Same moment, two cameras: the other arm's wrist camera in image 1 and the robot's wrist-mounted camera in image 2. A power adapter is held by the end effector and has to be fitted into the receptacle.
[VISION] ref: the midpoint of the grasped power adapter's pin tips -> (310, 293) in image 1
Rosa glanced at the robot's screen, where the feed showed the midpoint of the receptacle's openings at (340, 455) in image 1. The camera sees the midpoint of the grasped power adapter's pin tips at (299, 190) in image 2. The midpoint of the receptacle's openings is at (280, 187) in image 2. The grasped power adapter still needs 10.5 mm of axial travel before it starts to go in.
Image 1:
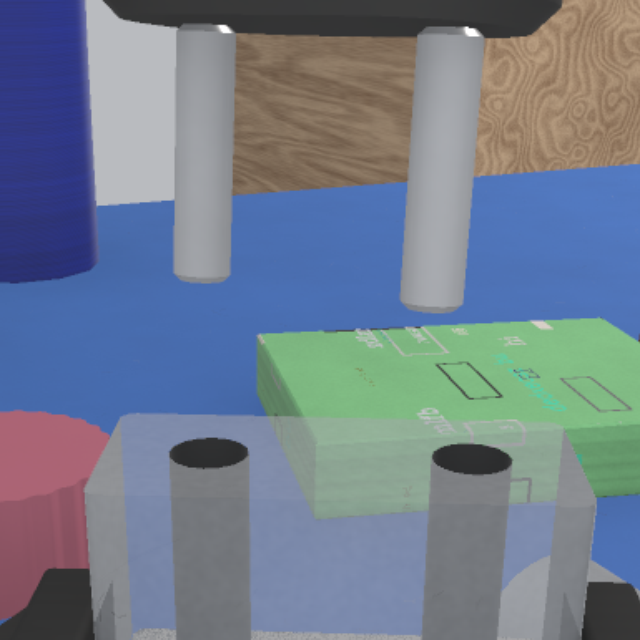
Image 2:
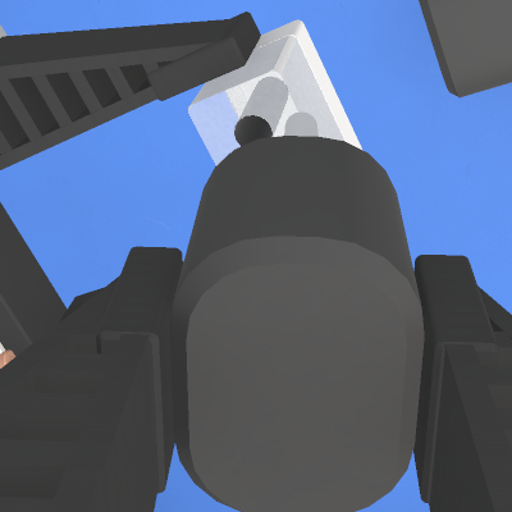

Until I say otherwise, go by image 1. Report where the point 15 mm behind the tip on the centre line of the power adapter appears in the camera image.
(320, 80)
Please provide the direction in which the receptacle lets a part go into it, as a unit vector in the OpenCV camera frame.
[-0.01, 0.92, 0.38]
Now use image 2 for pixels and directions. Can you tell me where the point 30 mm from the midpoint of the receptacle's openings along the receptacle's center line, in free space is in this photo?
(246, 291)
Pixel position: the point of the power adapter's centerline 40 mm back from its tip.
(295, 359)
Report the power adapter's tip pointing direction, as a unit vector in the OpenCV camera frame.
[0.04, -0.39, 0.92]
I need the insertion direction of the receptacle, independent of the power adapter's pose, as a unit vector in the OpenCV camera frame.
[0.15, -0.40, 0.90]
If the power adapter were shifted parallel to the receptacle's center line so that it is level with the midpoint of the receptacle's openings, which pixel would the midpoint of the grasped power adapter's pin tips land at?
(308, 160)
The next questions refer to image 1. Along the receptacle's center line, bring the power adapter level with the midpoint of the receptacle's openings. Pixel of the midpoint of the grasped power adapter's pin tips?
(309, 425)
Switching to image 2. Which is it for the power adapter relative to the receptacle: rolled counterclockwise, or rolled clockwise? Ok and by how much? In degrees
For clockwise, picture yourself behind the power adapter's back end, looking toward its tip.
Clockwise, 26°
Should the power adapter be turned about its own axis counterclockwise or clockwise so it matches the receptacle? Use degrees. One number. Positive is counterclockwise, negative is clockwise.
26
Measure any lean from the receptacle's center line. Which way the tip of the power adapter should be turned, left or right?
It should be turned to the right.
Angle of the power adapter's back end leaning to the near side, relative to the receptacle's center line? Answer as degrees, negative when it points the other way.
3
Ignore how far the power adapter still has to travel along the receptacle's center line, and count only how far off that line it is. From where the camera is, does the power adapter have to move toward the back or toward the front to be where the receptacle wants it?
back
